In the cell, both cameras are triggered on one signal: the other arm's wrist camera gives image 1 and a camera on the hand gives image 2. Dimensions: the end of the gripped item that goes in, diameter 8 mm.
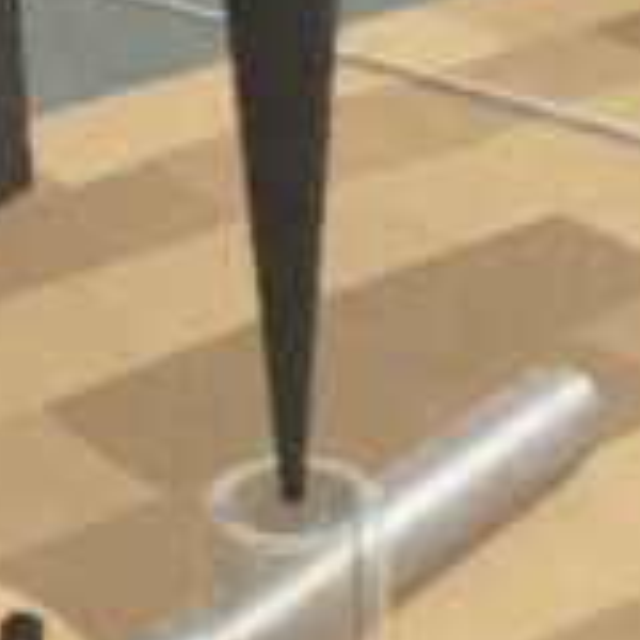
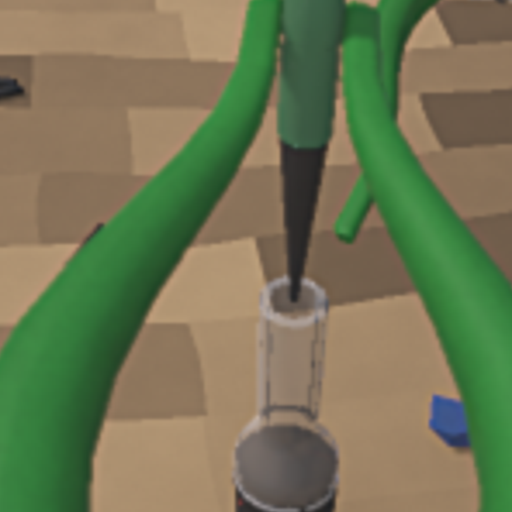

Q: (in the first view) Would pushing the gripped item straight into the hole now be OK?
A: Yes. It's lined up and straight, so push it straight in.
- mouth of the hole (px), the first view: (292, 499)
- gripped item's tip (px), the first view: (292, 498)
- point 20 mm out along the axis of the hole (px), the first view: (286, 230)
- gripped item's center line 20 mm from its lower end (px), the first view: (286, 228)
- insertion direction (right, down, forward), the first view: [0.01, 0.90, 0.44]
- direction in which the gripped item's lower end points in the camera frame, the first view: [0.01, 0.90, 0.44]
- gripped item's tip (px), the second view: (294, 299)
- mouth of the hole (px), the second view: (294, 300)
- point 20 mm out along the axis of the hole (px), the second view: (298, 227)
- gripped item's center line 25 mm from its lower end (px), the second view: (299, 206)
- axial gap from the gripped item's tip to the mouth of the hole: 0.1 mm
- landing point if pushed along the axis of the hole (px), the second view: (294, 300)
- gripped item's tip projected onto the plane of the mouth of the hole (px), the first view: (292, 499)
